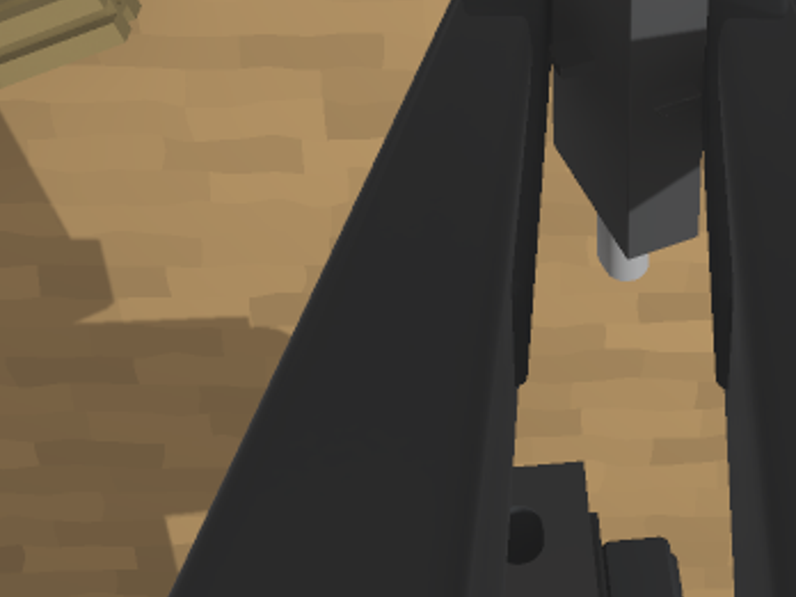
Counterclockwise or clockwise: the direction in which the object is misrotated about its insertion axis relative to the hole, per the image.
counterclockwise

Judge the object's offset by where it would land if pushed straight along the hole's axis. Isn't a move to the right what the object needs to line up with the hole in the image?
No

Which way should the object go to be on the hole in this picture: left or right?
left

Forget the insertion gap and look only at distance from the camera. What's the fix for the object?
Move it toward the camera.

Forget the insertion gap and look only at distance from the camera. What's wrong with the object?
Too far from the camera.

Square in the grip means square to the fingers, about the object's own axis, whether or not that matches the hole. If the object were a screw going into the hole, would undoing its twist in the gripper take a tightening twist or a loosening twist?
It would take a tightening twist of 25.6 degrees.

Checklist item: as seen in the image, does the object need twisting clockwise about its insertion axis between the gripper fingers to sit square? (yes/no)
Yes

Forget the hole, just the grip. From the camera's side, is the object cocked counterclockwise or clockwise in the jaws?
counterclockwise
